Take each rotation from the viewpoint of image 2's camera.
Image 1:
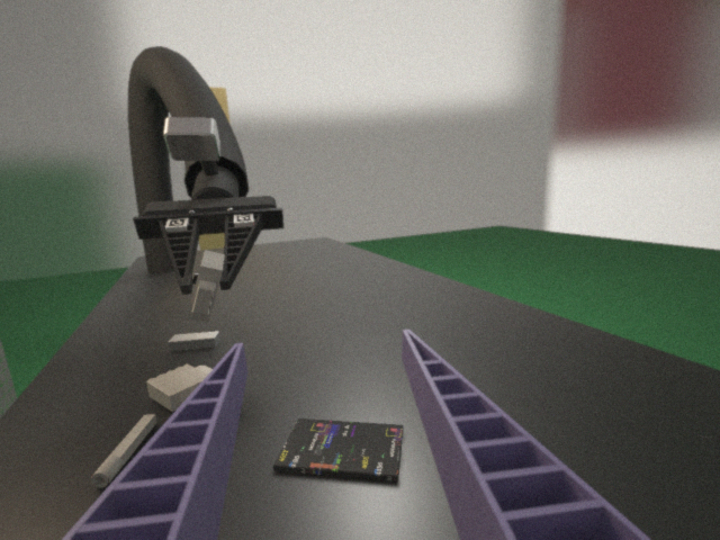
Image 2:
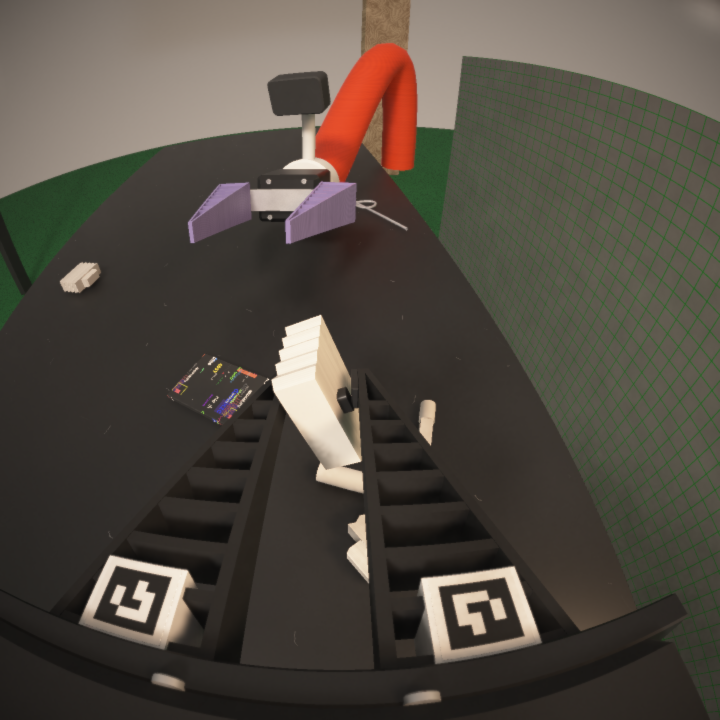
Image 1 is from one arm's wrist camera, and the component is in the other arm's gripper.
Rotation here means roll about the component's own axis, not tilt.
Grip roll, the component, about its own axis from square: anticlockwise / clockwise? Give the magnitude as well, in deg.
Anticlockwise, 21°
